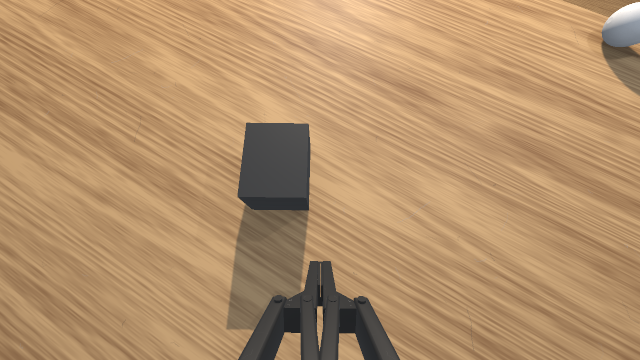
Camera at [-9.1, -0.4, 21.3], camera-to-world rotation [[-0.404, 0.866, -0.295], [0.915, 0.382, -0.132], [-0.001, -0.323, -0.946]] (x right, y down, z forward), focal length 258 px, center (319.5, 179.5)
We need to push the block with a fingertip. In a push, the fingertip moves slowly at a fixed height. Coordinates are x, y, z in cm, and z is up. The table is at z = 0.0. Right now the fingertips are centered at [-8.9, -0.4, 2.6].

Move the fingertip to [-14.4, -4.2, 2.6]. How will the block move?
It slides, and turns counterclockwise by about 15° (seen from above).

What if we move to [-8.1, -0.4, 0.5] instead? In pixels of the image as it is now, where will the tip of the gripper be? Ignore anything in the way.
[314, 281]

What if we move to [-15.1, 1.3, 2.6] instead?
[373, 200]

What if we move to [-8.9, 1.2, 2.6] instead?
[340, 280]

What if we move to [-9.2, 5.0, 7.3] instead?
[423, 314]

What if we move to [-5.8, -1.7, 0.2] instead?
[287, 304]
